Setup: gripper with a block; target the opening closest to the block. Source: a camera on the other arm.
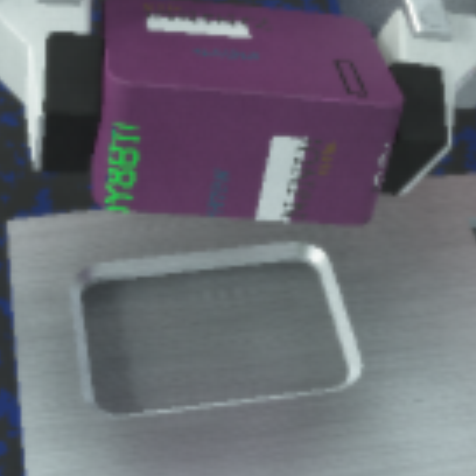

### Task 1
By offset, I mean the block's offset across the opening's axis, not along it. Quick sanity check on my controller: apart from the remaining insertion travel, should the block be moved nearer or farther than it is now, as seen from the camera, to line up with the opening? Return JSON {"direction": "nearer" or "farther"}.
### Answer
{"direction": "nearer"}
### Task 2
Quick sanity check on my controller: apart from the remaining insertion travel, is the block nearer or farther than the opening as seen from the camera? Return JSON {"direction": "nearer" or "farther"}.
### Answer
{"direction": "farther"}
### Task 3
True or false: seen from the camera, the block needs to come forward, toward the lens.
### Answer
True
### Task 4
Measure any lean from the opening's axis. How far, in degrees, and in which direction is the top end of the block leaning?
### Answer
7° to the right
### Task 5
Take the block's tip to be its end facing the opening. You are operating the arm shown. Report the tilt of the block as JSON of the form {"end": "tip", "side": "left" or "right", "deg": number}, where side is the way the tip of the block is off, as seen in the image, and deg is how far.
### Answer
{"end": "tip", "side": "left", "deg": 7}
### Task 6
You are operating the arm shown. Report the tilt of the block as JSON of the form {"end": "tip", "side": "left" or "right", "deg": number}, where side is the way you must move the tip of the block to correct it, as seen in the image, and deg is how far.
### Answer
{"end": "tip", "side": "right", "deg": 7}
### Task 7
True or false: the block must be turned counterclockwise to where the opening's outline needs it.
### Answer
True
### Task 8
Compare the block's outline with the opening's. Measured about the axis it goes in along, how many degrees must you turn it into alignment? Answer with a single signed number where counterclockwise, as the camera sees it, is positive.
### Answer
+4 degrees
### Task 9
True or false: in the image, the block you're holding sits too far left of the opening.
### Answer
False
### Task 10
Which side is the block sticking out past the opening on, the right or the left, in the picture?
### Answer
right
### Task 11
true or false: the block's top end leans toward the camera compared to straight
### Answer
false
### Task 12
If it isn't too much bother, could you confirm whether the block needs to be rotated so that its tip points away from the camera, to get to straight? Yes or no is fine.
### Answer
Yes
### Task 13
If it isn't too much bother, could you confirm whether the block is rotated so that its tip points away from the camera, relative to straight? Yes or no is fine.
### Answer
No
